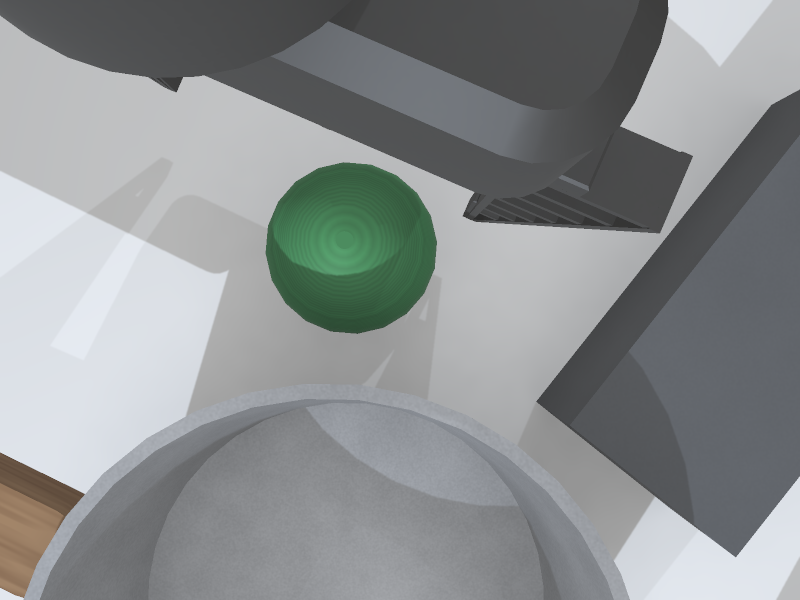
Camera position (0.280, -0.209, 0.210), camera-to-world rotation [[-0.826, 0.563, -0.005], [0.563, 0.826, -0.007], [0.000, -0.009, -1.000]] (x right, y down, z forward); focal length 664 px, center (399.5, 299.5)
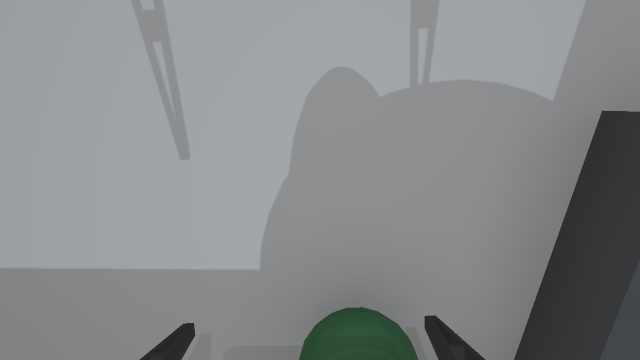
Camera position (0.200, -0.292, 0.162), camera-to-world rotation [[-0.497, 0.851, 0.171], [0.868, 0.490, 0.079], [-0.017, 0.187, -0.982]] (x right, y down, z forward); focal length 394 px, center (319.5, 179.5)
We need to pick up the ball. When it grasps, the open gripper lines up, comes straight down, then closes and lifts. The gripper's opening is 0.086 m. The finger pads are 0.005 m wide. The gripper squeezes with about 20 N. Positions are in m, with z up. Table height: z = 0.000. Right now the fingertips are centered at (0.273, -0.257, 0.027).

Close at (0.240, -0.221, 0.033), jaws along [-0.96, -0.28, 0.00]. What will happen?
A finger hits the ball on the way in.
